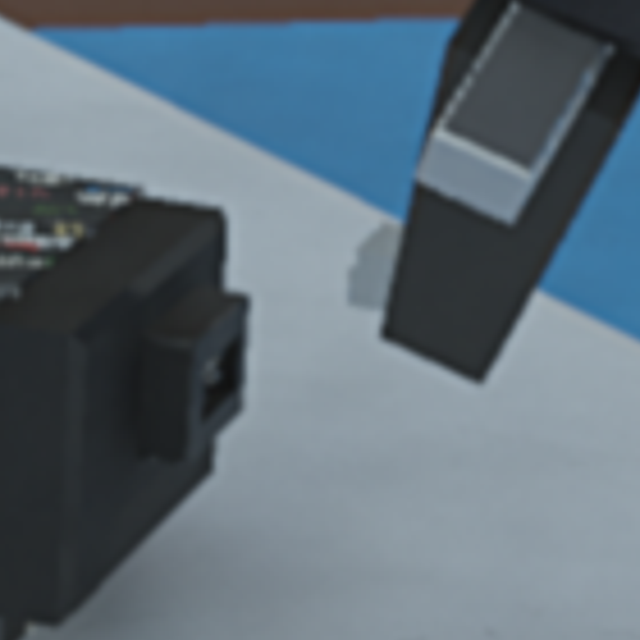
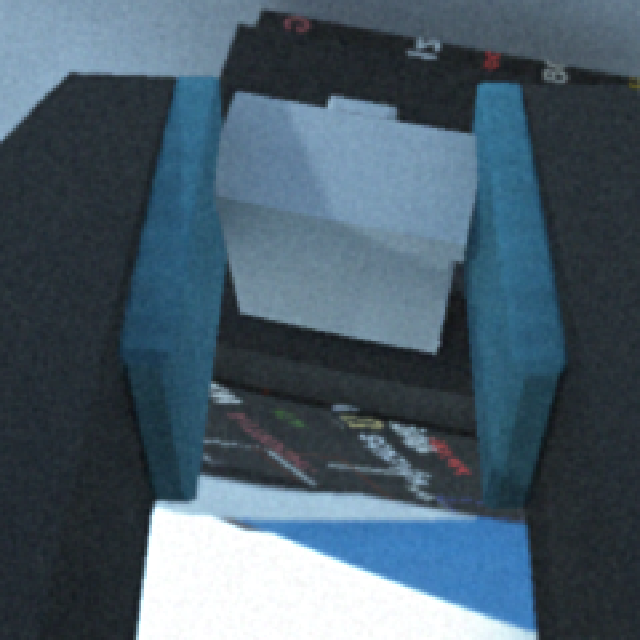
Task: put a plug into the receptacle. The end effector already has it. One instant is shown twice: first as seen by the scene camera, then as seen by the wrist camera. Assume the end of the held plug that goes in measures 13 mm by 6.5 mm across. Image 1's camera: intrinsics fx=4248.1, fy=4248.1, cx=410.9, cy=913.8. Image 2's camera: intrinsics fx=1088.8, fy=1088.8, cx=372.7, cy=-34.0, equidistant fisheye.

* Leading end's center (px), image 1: [362, 262]
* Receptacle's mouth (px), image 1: [220, 378]
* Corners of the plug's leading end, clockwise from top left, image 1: [379, 220], [372, 274], [345, 305], [352, 249]
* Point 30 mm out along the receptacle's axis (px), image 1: [472, 419]
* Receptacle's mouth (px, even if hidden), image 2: [419, 205]
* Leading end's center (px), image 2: [348, 292]
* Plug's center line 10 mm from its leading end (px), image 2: [346, 217]
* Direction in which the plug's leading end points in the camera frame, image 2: [-0.01, 0.69, 0.73]
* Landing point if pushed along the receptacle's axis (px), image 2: [346, 365]
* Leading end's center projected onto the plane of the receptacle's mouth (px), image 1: [236, 242]
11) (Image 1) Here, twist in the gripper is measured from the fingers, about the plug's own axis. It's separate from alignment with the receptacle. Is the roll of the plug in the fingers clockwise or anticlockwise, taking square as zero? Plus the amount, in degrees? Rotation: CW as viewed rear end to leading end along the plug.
12° clockwise
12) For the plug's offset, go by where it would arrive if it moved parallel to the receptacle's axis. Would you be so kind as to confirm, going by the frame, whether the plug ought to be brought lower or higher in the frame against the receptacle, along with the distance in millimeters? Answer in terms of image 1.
Lower, 16 mm
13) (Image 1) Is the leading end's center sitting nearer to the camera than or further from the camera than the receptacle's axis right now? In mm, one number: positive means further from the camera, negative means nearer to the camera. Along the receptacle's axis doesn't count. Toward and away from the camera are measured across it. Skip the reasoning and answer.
-2
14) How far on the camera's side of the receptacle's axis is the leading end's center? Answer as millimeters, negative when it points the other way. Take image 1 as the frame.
2
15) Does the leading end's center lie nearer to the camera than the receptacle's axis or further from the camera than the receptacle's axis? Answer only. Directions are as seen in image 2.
Nearer
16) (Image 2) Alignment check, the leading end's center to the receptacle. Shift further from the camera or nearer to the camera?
Further
